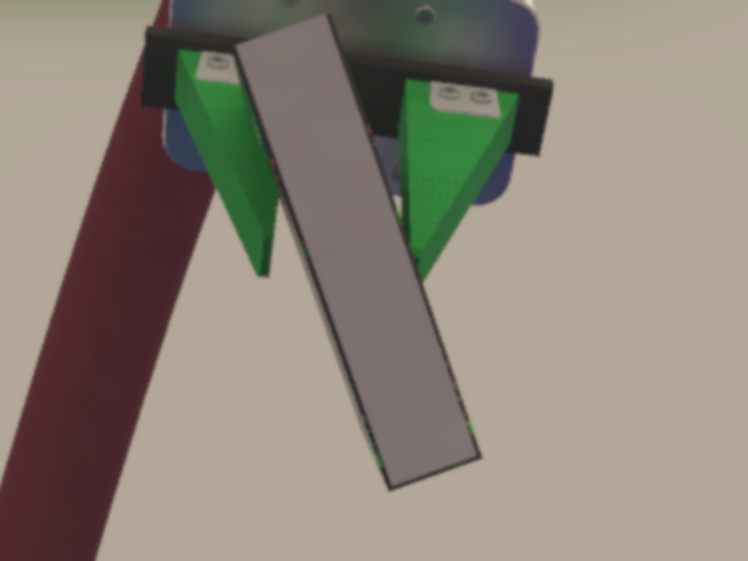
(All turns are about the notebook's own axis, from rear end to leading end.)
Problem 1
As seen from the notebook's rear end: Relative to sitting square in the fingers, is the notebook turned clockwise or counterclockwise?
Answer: clockwise
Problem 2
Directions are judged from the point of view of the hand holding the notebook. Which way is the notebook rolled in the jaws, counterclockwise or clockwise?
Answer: clockwise
